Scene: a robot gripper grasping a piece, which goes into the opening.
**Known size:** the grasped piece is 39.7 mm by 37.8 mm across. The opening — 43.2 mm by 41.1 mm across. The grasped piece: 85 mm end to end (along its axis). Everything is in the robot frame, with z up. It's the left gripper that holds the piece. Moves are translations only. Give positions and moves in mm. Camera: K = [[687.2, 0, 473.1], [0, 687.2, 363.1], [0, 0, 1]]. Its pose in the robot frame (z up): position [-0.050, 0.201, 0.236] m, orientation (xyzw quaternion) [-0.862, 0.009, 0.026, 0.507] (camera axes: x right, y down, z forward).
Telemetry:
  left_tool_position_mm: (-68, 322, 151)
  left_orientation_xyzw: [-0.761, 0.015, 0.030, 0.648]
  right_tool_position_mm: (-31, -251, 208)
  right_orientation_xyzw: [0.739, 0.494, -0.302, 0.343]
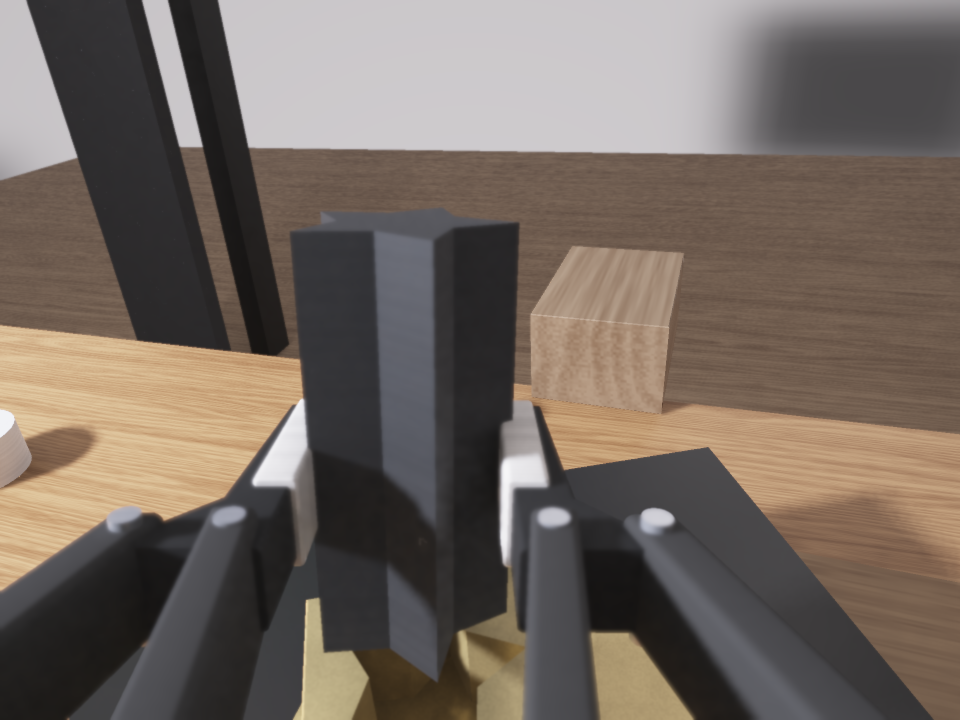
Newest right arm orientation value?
[0.739, 0.494, -0.302, 0.343]
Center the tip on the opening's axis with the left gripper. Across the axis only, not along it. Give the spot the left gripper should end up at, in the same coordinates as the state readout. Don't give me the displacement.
(-65, 316, 151)
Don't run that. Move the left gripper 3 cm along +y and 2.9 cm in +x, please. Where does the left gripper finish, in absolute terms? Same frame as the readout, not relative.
(-39, 352, 151)
